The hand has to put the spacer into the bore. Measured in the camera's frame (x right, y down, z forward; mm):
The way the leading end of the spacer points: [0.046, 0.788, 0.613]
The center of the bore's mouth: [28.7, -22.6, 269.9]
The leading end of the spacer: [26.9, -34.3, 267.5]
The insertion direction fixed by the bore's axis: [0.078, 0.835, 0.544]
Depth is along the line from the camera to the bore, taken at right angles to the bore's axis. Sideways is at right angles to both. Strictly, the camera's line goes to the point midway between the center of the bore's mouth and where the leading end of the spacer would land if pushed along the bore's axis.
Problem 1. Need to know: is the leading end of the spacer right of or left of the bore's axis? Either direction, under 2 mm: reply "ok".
ok

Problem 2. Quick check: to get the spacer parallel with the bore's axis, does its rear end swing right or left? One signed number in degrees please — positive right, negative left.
-2

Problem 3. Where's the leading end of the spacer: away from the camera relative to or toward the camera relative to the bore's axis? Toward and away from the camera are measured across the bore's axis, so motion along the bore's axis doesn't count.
Away

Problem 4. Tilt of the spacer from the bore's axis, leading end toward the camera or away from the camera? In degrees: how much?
5° away
